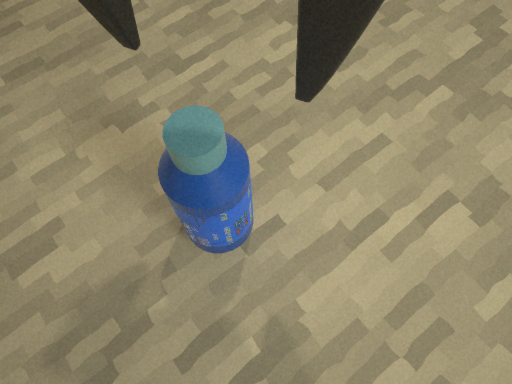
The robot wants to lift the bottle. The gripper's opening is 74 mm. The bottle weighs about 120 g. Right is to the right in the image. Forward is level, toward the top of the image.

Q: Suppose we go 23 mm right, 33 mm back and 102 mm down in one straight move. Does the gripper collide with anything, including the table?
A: Yes.
